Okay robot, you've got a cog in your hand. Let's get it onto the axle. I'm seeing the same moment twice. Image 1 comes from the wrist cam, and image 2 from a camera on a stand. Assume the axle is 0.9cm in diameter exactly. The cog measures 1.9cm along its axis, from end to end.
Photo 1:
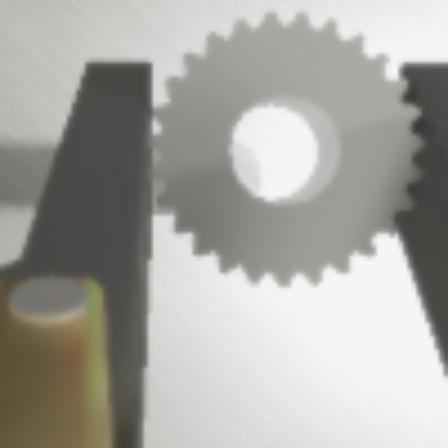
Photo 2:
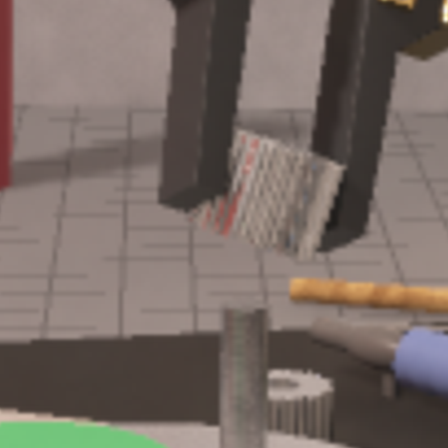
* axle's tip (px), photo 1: [225, 178]
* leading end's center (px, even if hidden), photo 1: [269, 152]
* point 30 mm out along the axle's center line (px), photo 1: [348, 175]
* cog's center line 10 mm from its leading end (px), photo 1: [277, 151]
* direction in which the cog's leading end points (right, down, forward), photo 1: [0.00, -0.01, 1.00]
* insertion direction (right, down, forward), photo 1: [-0.33, 0.01, 0.94]
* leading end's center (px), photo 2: [252, 240]
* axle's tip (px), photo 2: [245, 304]
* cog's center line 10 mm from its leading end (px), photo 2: [269, 189]
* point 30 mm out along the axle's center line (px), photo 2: [247, 148]
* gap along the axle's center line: 0.013 m
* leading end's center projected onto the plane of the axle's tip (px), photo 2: [251, 307]
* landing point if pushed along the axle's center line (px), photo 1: [223, 155]
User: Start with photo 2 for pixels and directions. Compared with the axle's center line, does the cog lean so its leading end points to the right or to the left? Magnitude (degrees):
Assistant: 17° left
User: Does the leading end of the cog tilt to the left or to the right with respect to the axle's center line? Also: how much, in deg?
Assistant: 17° left
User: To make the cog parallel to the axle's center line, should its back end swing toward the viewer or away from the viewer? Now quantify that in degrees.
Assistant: 8° toward
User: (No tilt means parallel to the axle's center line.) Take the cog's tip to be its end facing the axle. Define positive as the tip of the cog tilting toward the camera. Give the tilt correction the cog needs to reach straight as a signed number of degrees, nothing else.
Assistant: -8
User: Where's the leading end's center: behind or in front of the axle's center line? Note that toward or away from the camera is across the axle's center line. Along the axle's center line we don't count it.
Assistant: in front
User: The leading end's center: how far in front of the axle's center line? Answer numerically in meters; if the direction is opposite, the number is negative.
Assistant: 0.002
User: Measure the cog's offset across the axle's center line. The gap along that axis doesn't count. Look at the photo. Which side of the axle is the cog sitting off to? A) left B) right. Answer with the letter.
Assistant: B
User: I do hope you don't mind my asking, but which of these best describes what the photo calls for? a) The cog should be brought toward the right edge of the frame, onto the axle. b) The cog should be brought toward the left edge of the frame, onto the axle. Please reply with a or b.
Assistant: b
